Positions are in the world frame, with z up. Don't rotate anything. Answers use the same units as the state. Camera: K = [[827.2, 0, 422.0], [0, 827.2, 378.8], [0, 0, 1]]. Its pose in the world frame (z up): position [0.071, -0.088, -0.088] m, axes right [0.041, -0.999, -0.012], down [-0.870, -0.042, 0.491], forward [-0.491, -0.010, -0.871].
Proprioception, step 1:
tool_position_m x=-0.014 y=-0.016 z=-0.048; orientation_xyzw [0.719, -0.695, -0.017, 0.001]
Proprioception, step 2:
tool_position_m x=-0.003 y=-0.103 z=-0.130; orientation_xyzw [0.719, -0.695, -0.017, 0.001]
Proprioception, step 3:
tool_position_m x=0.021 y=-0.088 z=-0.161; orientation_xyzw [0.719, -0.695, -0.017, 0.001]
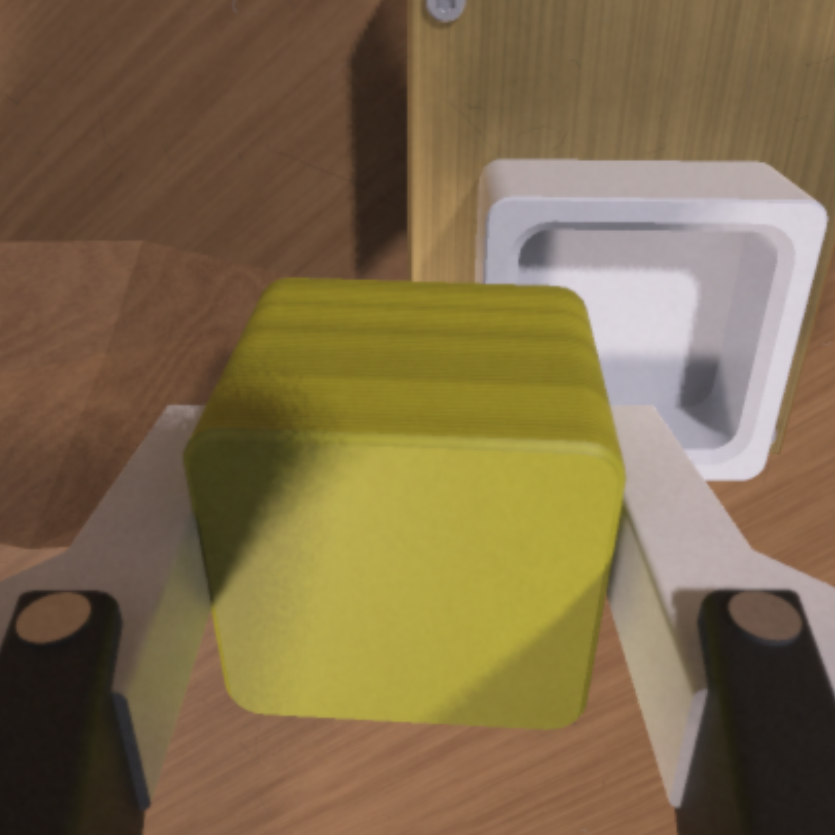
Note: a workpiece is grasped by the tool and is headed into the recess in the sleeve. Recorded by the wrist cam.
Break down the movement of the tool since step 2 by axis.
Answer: x=0.024 y=0.015 z=-0.031
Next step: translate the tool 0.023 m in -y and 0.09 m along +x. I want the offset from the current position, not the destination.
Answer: x=0.090 y=-0.023 z=0.000
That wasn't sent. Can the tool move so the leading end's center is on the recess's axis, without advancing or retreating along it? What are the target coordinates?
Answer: x=0.017 y=-0.120 z=-0.161
